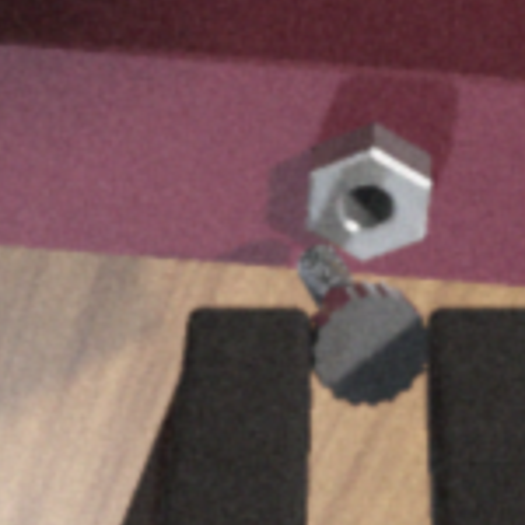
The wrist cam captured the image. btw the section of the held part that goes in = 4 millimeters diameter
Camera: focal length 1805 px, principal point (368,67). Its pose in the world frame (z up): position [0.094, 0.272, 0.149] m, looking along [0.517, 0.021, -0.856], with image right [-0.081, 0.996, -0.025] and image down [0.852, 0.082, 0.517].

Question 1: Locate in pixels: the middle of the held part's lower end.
(318,265)

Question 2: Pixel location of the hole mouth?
(367,208)

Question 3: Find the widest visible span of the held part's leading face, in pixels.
46

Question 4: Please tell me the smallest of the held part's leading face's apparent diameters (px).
41

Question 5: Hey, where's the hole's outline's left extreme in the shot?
(341,207)

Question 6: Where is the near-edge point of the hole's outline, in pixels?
(369,187)

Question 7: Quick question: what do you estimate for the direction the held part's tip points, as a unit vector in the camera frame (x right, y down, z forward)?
[-0.25, -0.26, 0.93]

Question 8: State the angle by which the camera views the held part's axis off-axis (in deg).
25

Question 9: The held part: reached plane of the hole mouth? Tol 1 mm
yes

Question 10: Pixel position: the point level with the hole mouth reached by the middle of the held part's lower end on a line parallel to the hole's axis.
(318,259)

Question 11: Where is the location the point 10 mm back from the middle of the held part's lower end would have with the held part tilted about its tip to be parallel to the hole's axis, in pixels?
(312,338)

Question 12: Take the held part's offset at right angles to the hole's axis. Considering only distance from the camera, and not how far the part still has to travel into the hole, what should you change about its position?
Move it closer to the camera

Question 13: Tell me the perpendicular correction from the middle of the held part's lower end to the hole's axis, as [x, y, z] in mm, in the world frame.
[-5.9, 3.9, 0.0]

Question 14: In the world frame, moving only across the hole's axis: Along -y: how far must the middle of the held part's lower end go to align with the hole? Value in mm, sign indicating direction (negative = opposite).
-3.9

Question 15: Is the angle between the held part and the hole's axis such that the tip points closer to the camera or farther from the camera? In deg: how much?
17 deg farther

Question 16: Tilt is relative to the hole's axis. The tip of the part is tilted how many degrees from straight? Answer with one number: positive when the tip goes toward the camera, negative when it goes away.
-17°

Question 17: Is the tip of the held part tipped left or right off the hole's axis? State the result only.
left

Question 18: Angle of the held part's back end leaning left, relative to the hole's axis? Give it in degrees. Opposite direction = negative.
-15

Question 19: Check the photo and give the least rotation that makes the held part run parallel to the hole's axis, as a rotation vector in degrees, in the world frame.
[15, 17, 0]

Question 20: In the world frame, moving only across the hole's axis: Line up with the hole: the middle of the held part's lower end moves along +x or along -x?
-x
